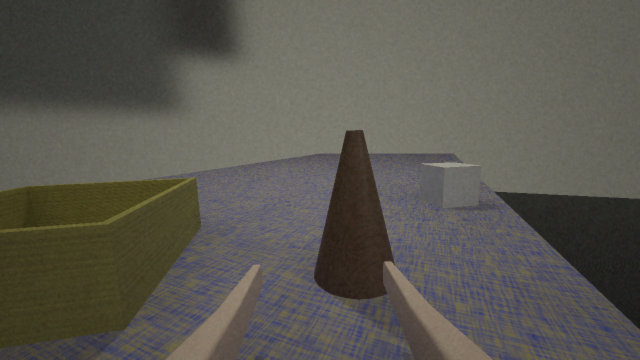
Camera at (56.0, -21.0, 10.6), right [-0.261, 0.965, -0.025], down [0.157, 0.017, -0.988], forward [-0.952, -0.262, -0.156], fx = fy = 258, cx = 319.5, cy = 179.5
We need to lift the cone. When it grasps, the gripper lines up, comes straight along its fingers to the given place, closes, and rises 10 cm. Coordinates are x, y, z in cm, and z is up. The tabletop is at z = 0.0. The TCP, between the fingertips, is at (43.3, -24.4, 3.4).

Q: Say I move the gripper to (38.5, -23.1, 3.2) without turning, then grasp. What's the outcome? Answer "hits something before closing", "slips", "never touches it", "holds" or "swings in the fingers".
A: slips

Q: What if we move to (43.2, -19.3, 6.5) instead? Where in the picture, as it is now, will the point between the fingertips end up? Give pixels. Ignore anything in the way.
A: (425, 222)

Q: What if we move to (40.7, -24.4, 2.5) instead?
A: (332, 265)

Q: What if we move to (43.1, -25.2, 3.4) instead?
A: (311, 269)

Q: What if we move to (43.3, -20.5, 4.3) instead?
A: (398, 264)
